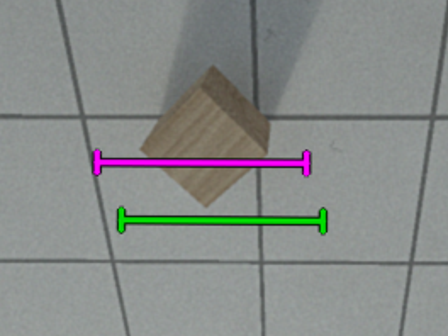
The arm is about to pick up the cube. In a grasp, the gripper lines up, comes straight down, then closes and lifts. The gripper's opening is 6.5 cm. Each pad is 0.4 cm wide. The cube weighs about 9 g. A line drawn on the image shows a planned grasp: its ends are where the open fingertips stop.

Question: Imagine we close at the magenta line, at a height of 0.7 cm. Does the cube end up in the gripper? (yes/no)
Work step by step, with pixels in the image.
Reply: Open fingertips: (97, 162) and (306, 163)
Way in: clear.
The fingers overlap it by 1.7 cm from their tips.
They meet a corner or a slope.
That's too steep for friction to hold.
Answer: no
